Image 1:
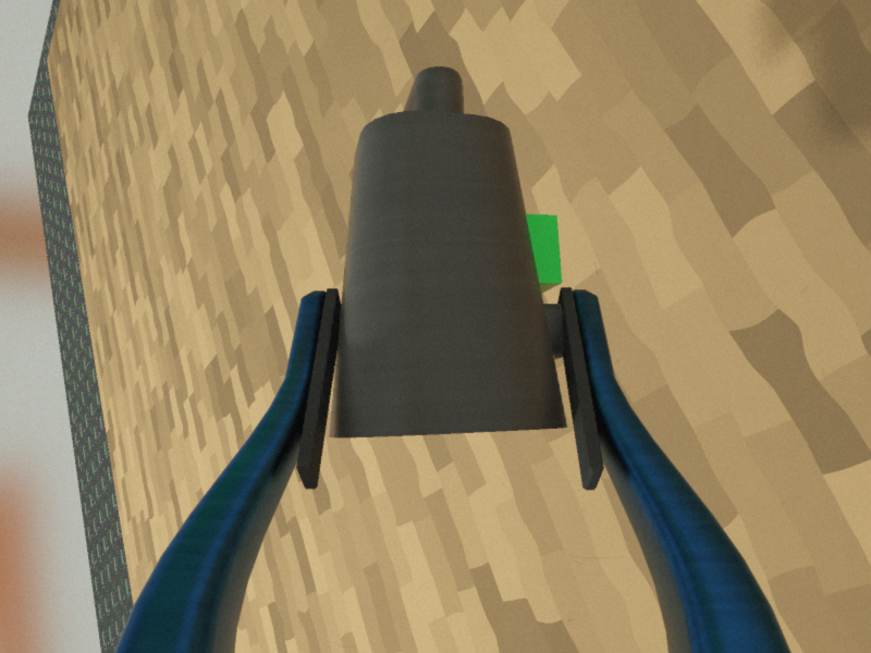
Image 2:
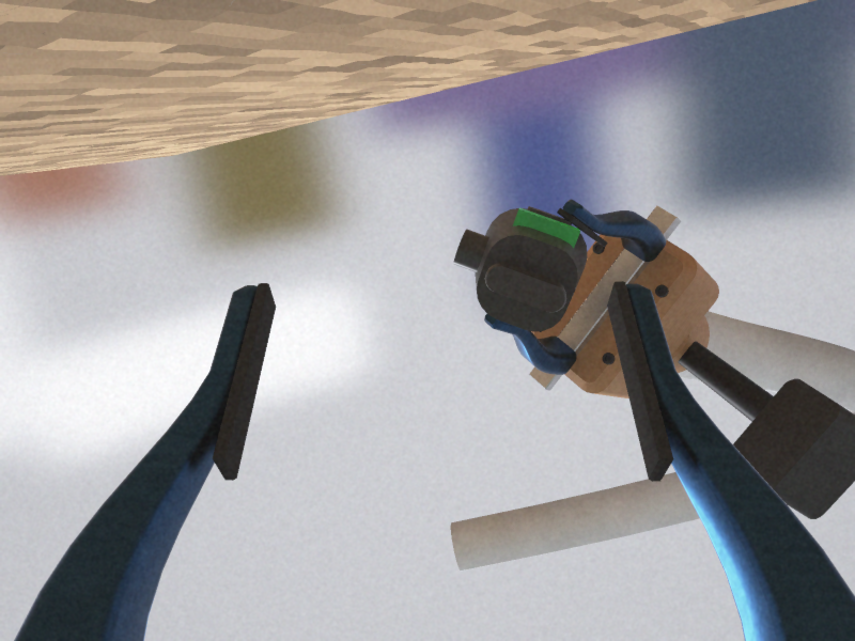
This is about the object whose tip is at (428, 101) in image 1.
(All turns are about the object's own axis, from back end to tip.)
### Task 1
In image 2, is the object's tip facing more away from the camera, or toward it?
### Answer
toward

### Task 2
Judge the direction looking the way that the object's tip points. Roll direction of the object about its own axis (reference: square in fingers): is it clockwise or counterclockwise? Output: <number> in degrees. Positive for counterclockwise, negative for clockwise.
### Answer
-15
